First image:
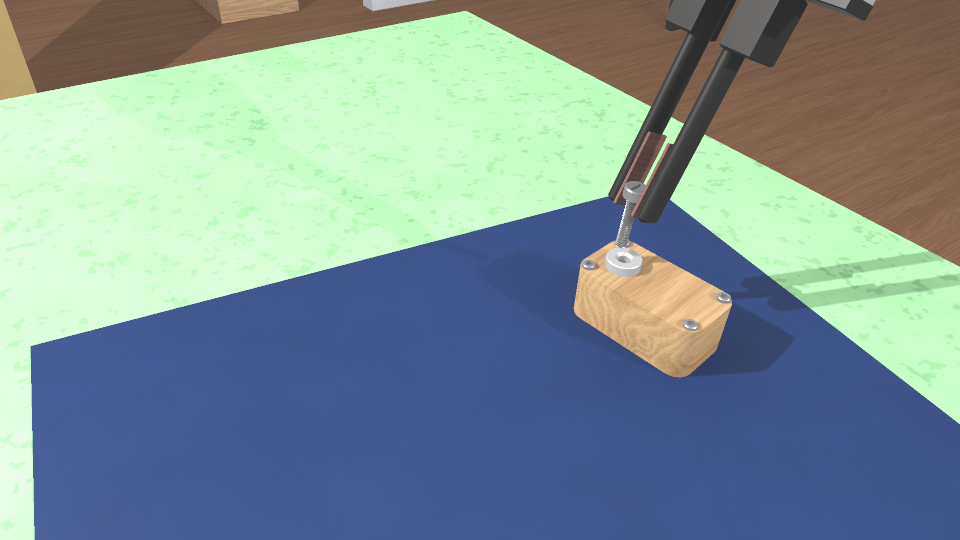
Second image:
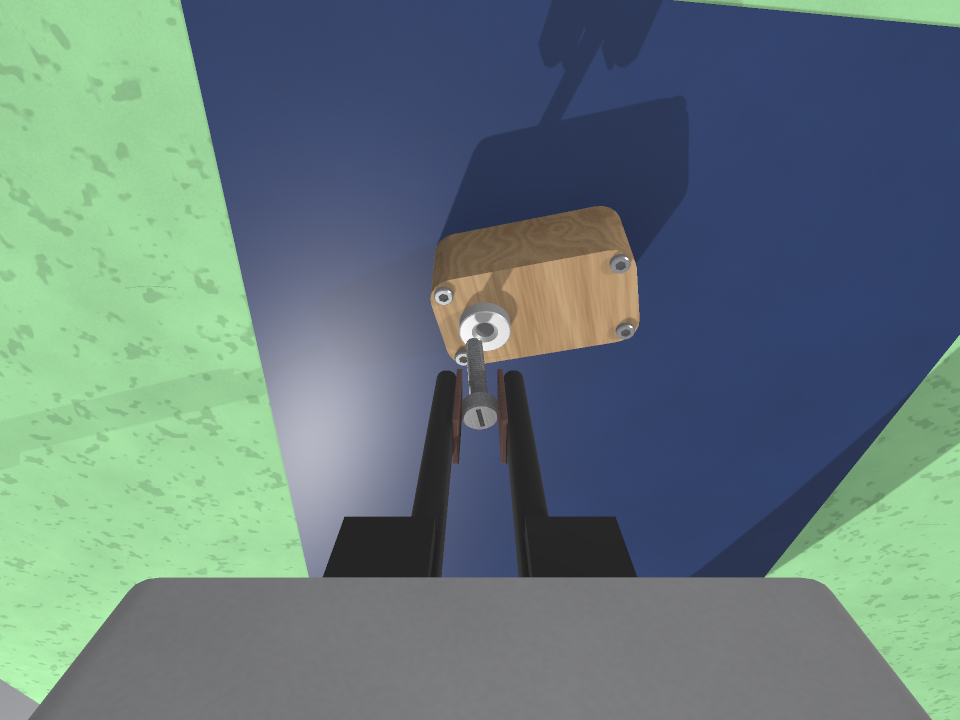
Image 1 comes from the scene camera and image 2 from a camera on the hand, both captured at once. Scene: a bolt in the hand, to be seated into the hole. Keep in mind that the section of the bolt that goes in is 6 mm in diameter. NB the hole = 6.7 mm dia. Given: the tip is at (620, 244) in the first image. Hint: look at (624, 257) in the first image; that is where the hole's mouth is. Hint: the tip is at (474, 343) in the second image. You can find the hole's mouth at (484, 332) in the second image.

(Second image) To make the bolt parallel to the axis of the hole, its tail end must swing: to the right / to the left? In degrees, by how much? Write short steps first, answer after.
Tip at (474, 343)
30 mm back along its center line: (479, 404)
If it were straight, that would be at (473, 406)
The difference has a component of 6.0 px to the right
At about 3.2 px/mm, that's 6.0 / 3.2 = 1.9 mm
Its tail end leans asin(1.9 / 30) = 4° that way, so its tip points to the left
Answer: Left, 4°

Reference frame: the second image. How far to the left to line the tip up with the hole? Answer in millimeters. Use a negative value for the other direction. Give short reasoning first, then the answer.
Tip at (474, 343), hole at (484, 332)
Gap along the axis ≈ 5.7 mm
Pushed straight in, it lands at (474, 333)
Its miss has a component of 10.7 px to the left
Scale that way ≈ 2.81 px/mm
Offset = 10.7 / 2.81 = 3.8 mm
Answer: -3.8

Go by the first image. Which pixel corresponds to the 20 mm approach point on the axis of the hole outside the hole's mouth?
(631, 225)

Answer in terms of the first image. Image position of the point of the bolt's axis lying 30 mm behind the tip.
(634, 196)

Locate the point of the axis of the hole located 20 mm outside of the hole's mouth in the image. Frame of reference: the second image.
(485, 370)

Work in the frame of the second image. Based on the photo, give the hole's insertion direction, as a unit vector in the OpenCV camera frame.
[0.00, -0.67, 0.74]

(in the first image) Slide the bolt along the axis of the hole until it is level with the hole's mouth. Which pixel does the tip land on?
(618, 253)

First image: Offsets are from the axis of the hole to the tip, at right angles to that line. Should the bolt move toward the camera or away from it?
toward

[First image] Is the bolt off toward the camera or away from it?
away
